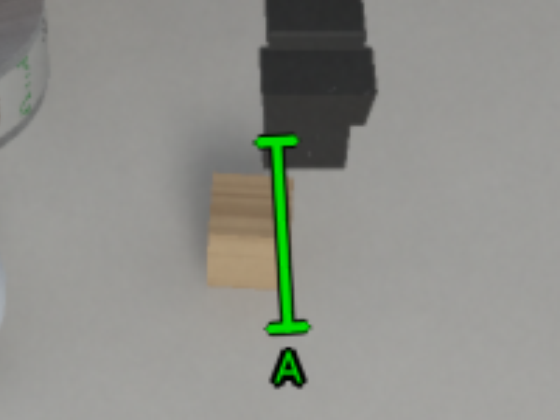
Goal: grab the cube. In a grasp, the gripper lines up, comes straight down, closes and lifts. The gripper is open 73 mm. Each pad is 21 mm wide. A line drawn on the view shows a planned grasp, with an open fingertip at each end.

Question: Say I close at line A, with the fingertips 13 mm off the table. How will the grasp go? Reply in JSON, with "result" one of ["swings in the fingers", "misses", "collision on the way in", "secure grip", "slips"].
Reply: {"result": "secure grip"}
